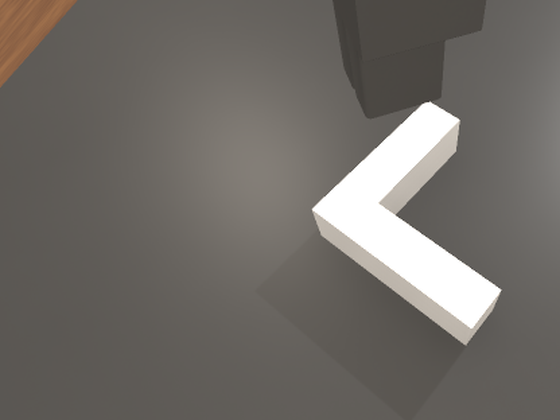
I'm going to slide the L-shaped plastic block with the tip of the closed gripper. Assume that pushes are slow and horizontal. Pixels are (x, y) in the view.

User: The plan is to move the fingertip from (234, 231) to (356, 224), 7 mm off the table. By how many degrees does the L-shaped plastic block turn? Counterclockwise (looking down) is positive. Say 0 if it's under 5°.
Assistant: 0
